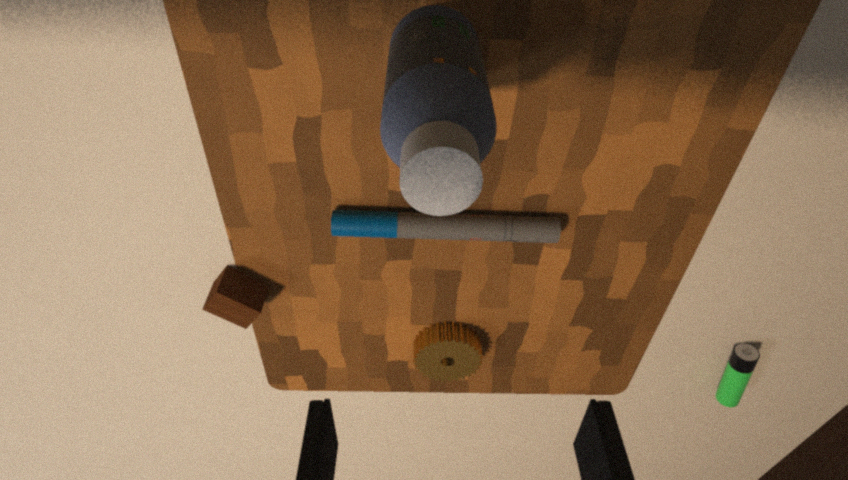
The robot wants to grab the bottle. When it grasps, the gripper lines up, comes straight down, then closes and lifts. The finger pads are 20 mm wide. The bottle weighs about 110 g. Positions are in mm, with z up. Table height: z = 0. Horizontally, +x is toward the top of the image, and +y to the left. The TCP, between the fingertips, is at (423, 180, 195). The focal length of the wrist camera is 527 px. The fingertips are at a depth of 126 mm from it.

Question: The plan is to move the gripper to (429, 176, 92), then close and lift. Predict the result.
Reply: It's held firmly, and lifts cleanly.

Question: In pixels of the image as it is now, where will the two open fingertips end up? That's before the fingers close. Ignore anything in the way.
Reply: (374, 166) and (530, 167)

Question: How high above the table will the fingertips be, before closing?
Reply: 92 mm

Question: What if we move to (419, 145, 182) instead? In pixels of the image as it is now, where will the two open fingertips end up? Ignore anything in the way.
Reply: (475, 387) and (698, 387)

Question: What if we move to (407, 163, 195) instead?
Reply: (405, 454) and (631, 454)

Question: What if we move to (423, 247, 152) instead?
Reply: (128, 292) and (326, 293)

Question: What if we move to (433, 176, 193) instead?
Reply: (346, 392) and (602, 393)

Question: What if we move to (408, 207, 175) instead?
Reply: (254, 387) and (460, 387)
